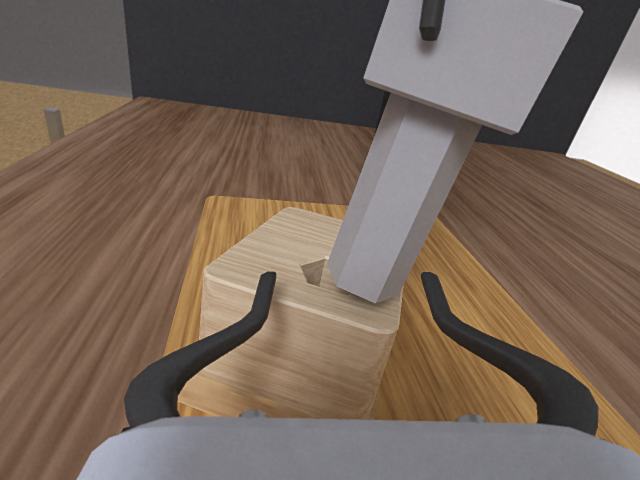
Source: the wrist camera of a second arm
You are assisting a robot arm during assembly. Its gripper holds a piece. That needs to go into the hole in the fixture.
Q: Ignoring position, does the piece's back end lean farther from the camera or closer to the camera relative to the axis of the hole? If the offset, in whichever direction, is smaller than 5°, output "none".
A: none

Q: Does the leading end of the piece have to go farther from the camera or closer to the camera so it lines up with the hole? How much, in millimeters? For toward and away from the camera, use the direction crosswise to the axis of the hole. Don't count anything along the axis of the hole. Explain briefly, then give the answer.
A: Tip at [362, 279], hole at [335, 273]
Gap along the axis ≈ 7.2 mm
Pushed straight in, it lands at [357, 295]
Its miss has a component of 16.0 px closer to the camera
Scale that way ≈ 1.26 px/mm
Offset = 16.0 / 1.26 = 12.7 mm
=> farther, 12.7 mm

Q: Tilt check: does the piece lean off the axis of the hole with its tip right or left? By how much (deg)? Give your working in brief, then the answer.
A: Tip at [362, 279]
50 mm back along its center line: [419, 145]
If it were straight, that would be at [399, 139]
The difference has a component of 21.2 px right
At about 3.32 px/mm, that's 21.2 / 3.32 = 6.4 mm
Its back end leans asin(6.4 / 50) = 7° that way, so its tip points left
=> left, 7°

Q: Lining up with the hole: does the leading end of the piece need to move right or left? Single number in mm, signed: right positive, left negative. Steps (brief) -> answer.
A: Tip at [362, 279], hole at [335, 273]
Gap along the axis ≈ 7.2 mm
Pushed straight in, it lands at [357, 295]
Its miss has a component of 27.2 px right
Scale that way ≈ 2.6 px/mm
Offset = 27.2 / 2.6 = 10.5 mm
=> -10.5

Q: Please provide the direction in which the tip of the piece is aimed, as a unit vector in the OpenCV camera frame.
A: [-0.30, 0.86, 0.41]

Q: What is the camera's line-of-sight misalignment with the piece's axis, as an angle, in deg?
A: 62°
